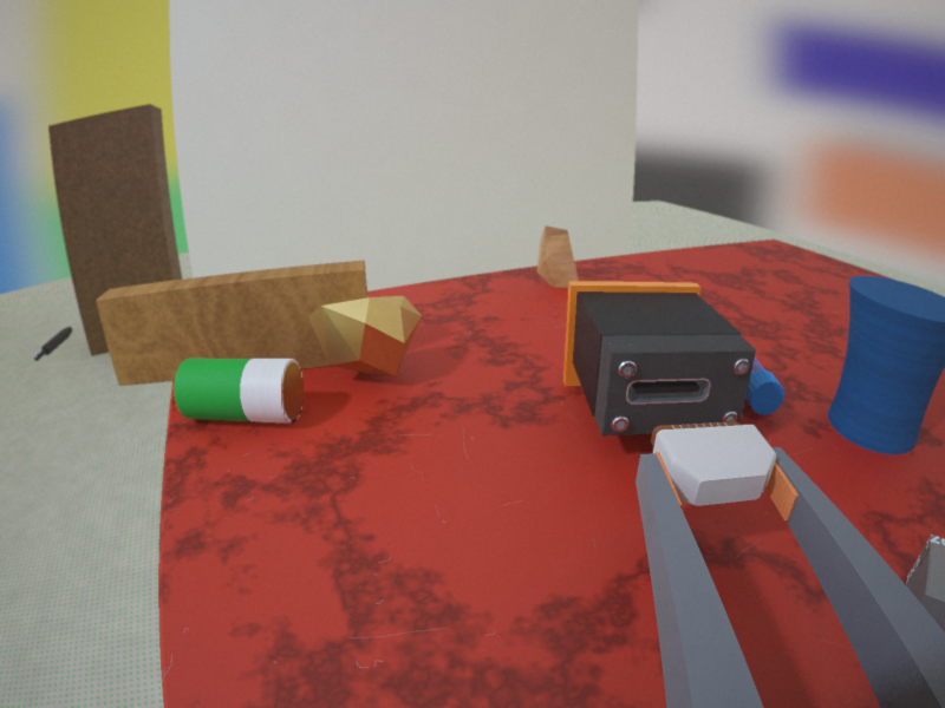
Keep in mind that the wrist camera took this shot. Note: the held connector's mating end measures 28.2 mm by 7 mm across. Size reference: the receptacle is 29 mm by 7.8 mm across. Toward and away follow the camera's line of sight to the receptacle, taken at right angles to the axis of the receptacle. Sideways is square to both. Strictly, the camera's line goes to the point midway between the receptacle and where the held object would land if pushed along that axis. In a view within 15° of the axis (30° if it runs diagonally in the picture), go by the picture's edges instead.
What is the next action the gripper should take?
It's lined up and straight, so slide it straight in.
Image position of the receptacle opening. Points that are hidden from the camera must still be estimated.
[669, 391]
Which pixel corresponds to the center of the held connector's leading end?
[696, 433]
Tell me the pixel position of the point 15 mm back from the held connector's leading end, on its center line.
[714, 463]
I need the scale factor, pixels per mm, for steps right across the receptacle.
3.0
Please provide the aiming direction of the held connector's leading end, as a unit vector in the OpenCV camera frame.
[-0.02, -0.42, 0.91]
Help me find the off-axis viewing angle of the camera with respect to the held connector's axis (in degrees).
40.5
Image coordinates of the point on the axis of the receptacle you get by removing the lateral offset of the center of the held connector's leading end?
[696, 433]
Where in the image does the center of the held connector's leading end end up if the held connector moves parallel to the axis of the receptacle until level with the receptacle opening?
[669, 391]
